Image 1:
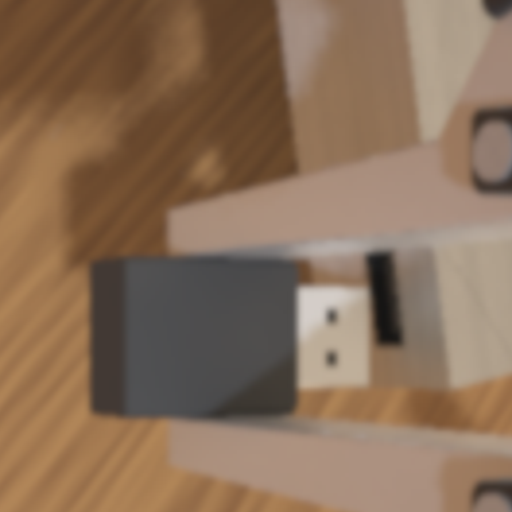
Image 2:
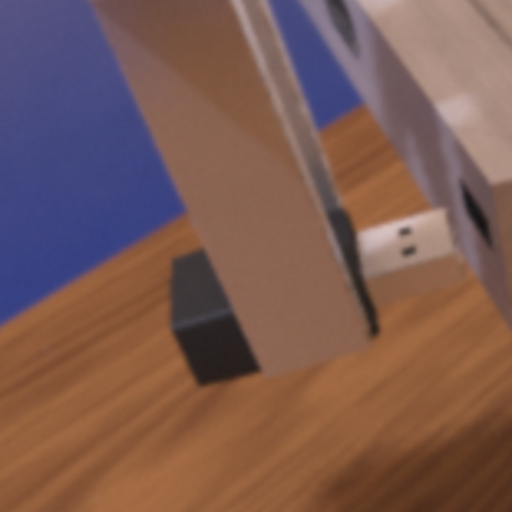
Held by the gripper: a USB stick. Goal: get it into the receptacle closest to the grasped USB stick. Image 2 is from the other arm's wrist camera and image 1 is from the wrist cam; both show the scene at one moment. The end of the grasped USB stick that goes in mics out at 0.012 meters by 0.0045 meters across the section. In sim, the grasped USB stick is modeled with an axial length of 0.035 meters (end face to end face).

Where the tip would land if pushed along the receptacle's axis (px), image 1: (382, 332)
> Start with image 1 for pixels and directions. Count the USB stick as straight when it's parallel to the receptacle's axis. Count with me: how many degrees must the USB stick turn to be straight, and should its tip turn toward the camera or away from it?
6 degrees, away from the camera.
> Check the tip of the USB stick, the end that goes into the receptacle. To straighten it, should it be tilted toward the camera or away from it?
Away from it
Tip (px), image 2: (456, 243)
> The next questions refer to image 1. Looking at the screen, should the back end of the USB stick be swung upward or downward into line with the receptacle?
downward
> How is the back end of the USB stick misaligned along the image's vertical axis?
Tilted up
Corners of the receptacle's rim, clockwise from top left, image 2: (459, 176), (487, 217), (493, 253), (465, 211)
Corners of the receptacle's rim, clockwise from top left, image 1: (363, 248), (392, 245), (405, 347), (375, 347)
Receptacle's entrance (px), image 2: (476, 214)
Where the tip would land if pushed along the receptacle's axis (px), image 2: (487, 235)
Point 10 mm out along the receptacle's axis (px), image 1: (325, 309)
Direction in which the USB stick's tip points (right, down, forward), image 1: [0.87, 0.00, 0.50]
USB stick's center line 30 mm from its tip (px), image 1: (143, 337)
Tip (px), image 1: (359, 337)
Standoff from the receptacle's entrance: 4.1 mm
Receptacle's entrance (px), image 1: (383, 297)
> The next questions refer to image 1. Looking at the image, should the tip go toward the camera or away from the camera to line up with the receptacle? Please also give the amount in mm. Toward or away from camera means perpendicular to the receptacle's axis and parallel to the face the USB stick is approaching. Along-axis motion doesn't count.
Toward, 1.5 mm
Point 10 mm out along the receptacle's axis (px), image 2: (400, 233)
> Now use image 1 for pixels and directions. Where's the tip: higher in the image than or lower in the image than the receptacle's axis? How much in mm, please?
Lower, 4.3 mm
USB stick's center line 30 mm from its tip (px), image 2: (221, 311)
